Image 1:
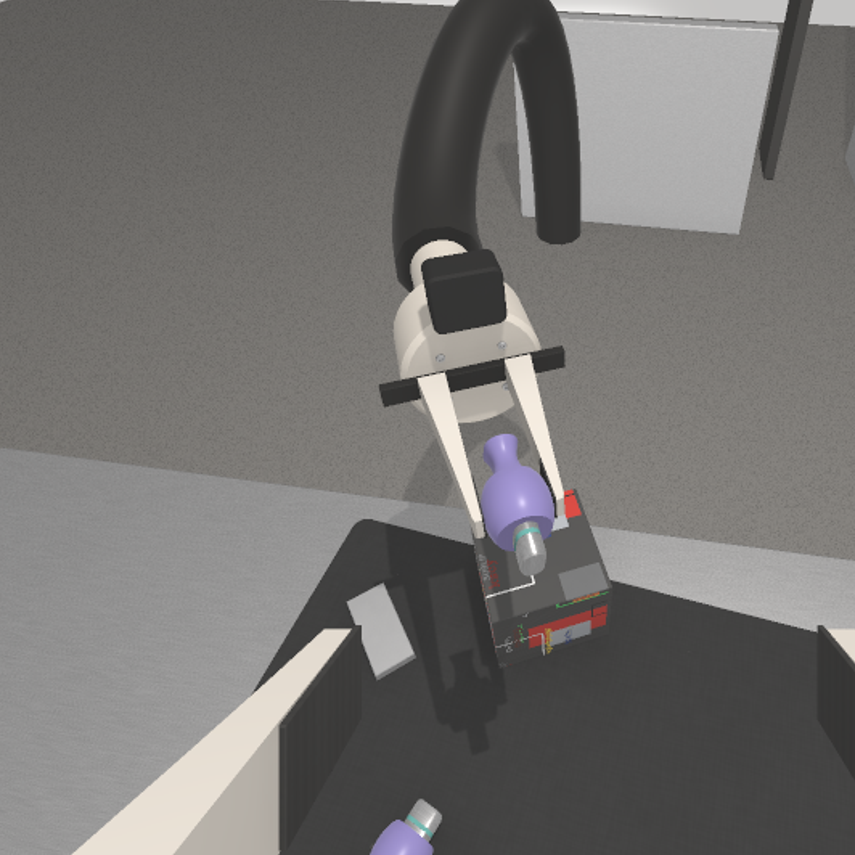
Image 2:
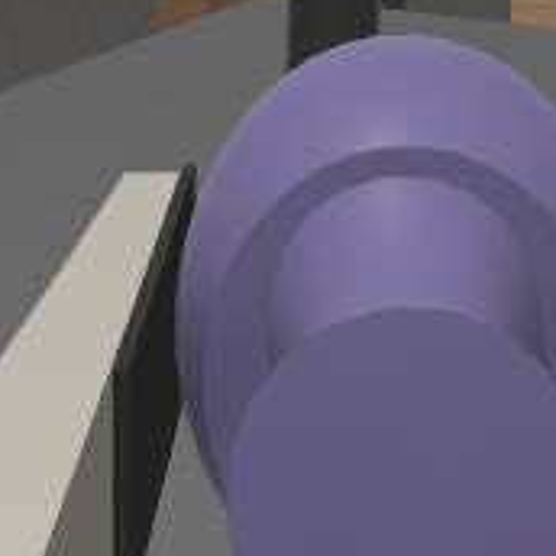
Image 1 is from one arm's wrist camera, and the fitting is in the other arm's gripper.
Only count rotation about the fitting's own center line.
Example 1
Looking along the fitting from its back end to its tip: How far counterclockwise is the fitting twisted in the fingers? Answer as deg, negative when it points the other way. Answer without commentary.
+7
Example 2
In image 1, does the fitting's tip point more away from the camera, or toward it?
toward
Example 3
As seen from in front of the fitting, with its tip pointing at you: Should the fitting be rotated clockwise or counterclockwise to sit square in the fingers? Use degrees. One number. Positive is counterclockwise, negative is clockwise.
+7
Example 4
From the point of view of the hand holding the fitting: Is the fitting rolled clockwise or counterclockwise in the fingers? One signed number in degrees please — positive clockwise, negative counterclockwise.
-7
